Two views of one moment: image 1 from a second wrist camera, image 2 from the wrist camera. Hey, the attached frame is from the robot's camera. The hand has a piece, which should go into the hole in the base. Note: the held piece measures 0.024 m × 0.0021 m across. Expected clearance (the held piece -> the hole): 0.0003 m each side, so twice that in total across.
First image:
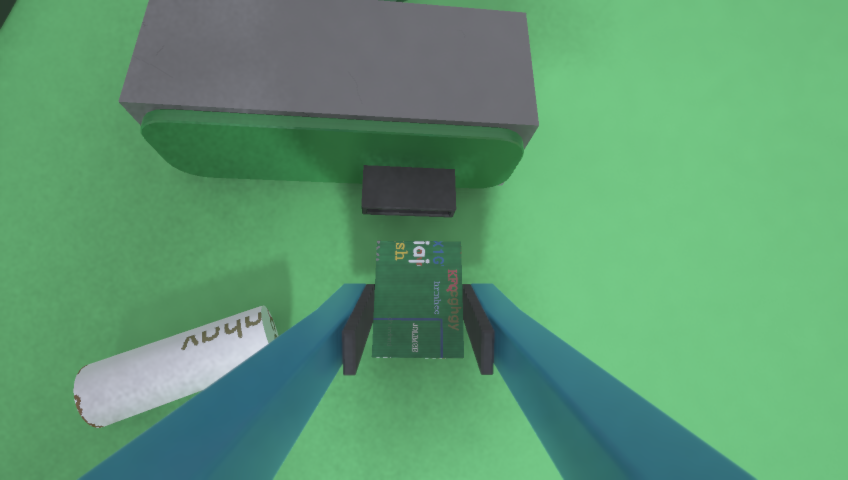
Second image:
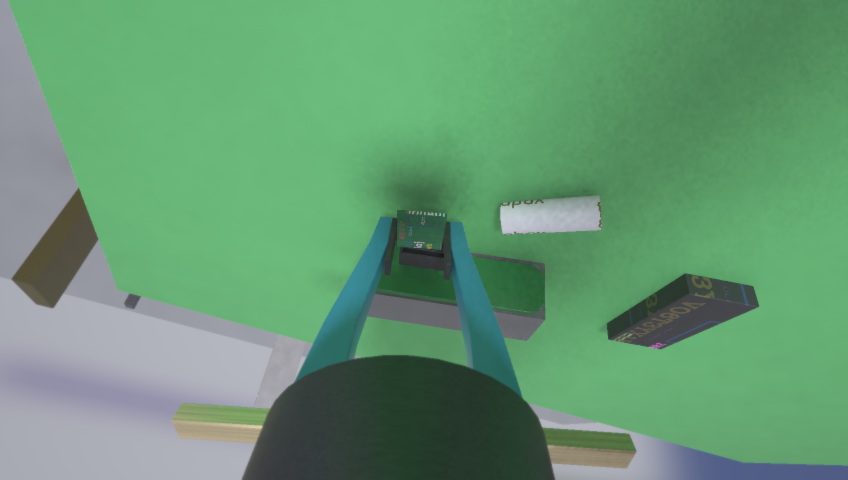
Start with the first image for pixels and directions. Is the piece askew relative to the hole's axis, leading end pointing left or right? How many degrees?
0.5° right

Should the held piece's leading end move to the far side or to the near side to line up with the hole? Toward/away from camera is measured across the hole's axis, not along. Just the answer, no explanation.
Far side

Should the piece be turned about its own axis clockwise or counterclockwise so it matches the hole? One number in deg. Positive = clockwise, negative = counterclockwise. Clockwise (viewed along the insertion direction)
4.9

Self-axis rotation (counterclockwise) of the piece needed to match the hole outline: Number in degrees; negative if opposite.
-4.9

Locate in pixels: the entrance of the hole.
[408, 212]

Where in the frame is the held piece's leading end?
[419, 242]

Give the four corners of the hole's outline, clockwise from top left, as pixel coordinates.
[367, 209], [449, 212], [448, 215], [367, 213]

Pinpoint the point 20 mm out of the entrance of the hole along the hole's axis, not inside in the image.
[408, 277]

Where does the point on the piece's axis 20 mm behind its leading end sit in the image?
[418, 311]

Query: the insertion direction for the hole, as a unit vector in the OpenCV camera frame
[0.00, -0.94, 0.34]

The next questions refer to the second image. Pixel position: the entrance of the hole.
[424, 252]

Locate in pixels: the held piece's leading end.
[419, 246]

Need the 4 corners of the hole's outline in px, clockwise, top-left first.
[403, 247], [446, 253], [445, 257], [402, 251]

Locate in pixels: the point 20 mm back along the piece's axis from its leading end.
[420, 226]

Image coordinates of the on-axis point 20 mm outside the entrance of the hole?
[426, 234]

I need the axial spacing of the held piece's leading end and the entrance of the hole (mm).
10

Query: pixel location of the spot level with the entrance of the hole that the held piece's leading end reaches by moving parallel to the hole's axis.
[418, 255]

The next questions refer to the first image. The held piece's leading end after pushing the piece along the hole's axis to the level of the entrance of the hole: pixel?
[419, 209]

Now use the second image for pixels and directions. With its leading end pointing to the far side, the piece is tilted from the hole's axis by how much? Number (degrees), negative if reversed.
-0.4
